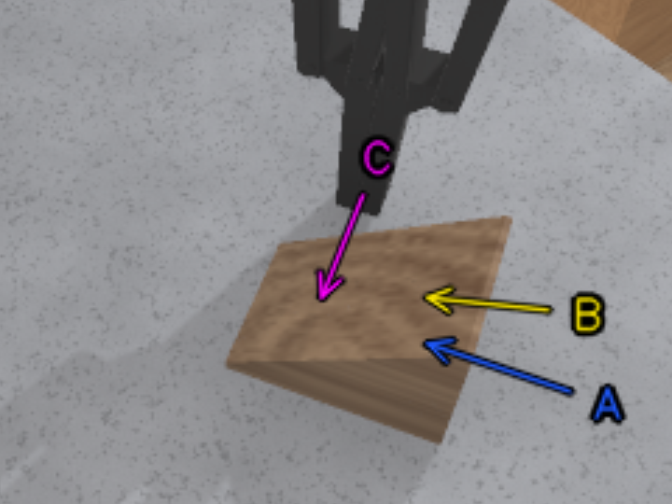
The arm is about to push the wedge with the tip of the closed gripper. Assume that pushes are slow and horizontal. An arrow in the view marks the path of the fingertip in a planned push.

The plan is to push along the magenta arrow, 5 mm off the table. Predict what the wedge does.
It slides, and turns counterclockwise by about 25° (seen from above).
